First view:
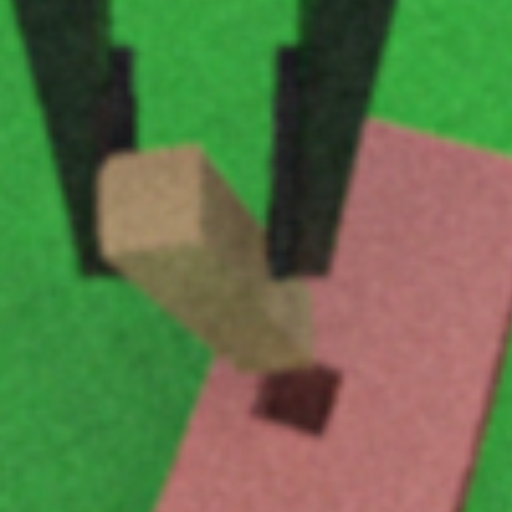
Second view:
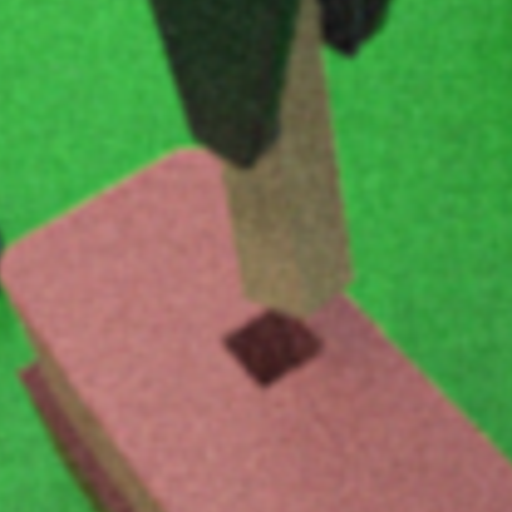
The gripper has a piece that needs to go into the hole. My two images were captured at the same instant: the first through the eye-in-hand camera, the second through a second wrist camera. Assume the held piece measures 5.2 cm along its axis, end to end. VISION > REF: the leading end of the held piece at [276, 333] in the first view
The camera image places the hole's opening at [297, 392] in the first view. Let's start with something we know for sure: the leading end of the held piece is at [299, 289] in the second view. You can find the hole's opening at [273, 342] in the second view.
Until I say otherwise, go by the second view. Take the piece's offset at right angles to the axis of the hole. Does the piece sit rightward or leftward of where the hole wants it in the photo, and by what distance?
Rightward, 4.7 mm

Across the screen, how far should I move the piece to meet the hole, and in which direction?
4.7 mm to the left

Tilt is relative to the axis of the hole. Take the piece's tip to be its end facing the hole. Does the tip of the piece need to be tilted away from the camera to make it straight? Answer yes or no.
yes

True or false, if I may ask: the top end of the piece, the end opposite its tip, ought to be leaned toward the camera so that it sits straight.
True

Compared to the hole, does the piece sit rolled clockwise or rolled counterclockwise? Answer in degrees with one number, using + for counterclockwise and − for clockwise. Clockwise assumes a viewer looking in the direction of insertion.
19

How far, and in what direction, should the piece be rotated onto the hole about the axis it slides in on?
19 degrees clockwise
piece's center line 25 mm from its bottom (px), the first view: [225, 279]
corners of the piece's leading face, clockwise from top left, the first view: [237, 300], [311, 292], [316, 366], [240, 374]
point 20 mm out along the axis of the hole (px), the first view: [306, 321]
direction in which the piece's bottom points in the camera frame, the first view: [0.27, 0.32, 0.90]
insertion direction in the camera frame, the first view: [0.00, 0.55, 0.84]
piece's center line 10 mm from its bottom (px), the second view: [288, 219]
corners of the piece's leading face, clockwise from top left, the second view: [244, 299], [293, 262], [354, 280], [305, 319]
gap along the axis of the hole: 10.2 mm
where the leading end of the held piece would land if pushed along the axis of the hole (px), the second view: [309, 337]
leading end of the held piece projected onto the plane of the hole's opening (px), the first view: [273, 368]
